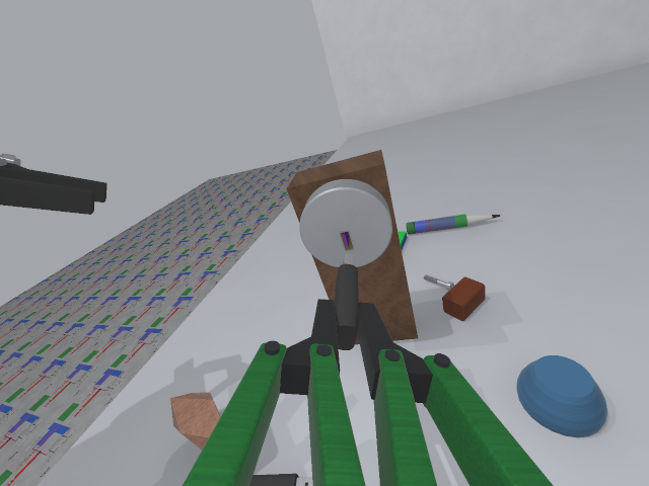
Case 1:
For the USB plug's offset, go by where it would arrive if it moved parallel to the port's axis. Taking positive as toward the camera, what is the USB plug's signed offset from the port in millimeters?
-3 mm
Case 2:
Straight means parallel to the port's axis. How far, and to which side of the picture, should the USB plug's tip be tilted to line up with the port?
2° to the right
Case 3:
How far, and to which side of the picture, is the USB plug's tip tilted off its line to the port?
2° to the left
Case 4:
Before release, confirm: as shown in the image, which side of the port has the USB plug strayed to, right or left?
Right
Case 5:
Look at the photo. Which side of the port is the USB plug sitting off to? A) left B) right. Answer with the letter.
B
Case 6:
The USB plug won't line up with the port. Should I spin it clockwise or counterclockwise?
Spin it 22° counterclockwise.
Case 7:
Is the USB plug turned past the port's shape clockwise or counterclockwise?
clockwise
